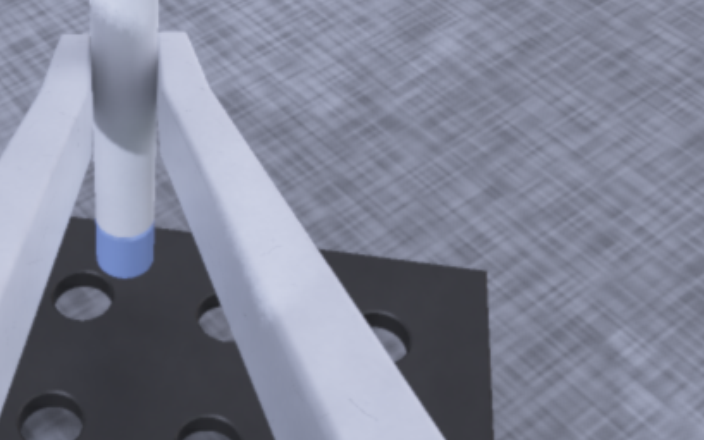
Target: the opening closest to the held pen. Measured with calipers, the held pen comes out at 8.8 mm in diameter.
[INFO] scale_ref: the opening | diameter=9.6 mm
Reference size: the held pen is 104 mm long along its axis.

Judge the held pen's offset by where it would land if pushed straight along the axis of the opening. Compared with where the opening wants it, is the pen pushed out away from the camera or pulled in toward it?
Pulled in
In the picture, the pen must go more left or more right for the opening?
More left
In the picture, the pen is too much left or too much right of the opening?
Too much right
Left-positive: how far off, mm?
-7 mm
